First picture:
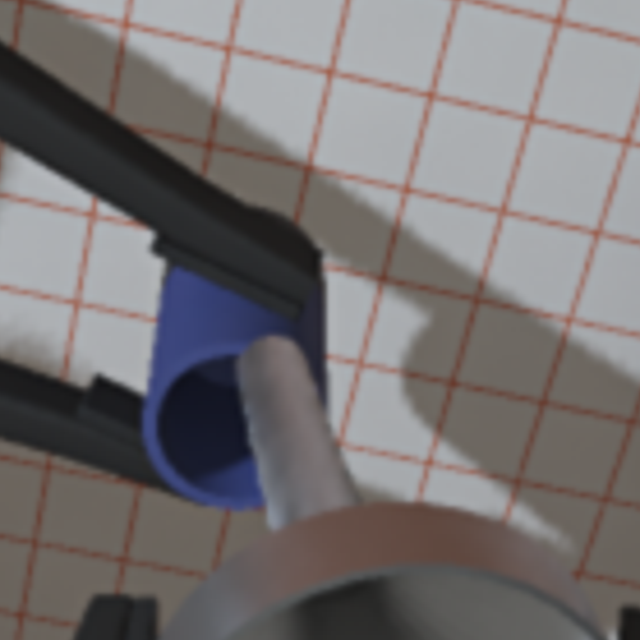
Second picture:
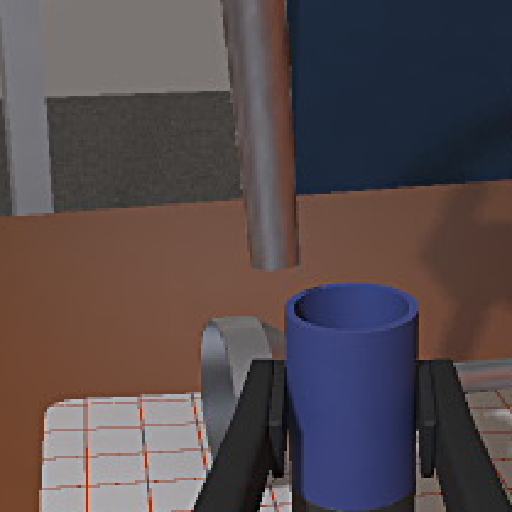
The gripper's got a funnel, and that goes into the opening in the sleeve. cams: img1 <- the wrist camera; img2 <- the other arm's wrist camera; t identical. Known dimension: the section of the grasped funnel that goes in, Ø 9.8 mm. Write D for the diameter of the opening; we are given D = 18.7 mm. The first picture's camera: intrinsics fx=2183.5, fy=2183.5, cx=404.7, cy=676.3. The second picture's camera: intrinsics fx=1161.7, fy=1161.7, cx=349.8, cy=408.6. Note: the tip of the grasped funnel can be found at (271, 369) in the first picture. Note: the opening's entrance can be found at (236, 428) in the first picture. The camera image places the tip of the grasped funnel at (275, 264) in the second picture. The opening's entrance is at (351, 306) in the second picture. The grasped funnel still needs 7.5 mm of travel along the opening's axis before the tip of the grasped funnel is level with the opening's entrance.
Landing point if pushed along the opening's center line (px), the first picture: (272, 341)
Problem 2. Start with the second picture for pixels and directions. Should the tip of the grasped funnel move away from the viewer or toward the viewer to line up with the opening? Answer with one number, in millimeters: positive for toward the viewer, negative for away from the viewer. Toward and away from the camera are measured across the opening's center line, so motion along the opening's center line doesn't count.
-0.2
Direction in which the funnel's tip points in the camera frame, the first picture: [-0.18, -0.54, 0.82]
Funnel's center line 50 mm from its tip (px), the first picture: (342, 600)
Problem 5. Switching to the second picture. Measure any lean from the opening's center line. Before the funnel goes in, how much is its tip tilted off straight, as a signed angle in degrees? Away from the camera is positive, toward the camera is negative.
-8°
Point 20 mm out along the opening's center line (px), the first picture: (231, 510)
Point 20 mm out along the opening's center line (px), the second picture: (350, 185)
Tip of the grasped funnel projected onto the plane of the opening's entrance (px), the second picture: (277, 309)
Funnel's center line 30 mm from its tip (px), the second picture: (258, 66)
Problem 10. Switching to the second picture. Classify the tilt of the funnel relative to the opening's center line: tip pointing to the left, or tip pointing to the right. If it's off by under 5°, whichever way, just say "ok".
ok
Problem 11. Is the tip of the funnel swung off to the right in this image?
Yes.
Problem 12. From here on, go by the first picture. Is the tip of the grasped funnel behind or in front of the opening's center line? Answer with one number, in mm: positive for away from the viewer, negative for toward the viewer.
-11.3
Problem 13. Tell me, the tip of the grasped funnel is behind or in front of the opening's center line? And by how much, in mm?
In front, 11.3 mm
